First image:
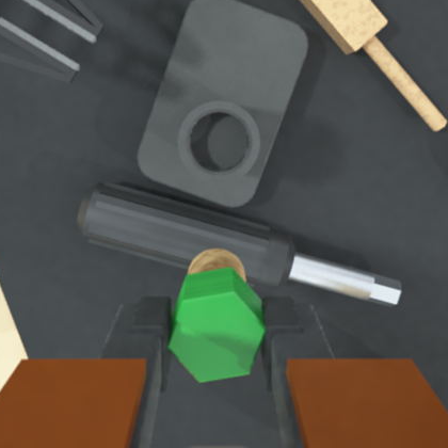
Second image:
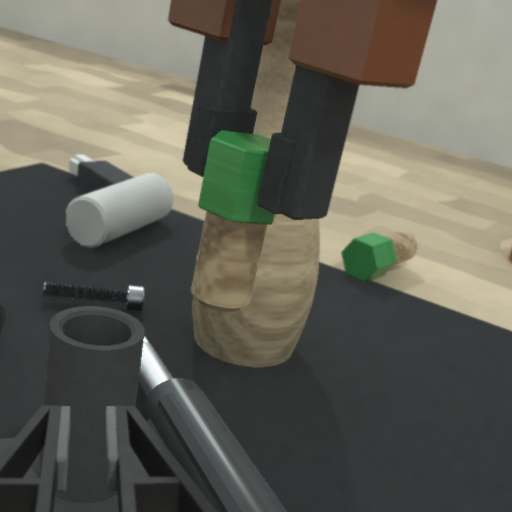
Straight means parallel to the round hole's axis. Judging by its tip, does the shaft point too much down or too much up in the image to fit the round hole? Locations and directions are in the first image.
up

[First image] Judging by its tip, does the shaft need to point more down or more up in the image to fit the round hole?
down

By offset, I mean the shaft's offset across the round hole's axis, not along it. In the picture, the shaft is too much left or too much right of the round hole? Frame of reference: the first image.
Too much left

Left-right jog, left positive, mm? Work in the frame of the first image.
-0.7 mm

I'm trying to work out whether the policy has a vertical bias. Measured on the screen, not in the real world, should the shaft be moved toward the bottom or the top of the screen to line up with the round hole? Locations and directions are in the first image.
Top
